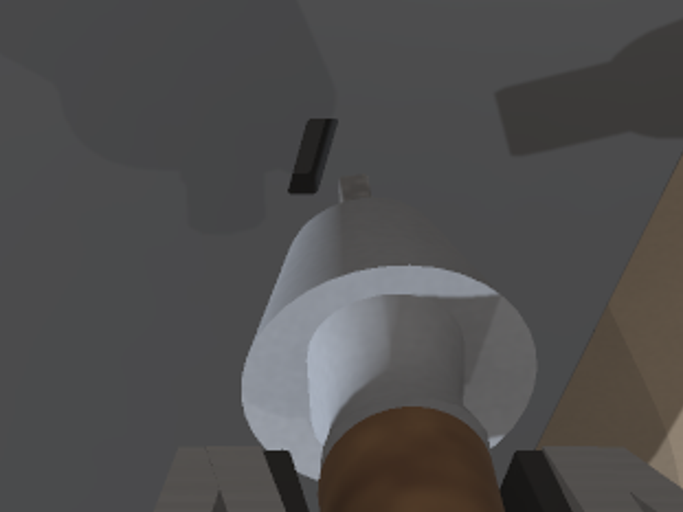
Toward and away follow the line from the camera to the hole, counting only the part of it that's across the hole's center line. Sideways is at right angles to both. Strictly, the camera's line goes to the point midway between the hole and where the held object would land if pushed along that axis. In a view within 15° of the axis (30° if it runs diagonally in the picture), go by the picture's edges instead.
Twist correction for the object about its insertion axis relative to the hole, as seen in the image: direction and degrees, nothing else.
clockwise 15°
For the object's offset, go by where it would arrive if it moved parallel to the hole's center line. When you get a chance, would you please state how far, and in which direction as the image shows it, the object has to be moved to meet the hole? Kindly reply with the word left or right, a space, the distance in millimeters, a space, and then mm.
left 1.6 mm
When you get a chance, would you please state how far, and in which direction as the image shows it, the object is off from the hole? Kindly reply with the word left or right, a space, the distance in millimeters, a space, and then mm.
right 1.6 mm
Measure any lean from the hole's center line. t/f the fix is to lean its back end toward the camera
false
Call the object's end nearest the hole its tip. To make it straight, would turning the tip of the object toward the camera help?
Yes
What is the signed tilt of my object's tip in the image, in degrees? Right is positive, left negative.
5°
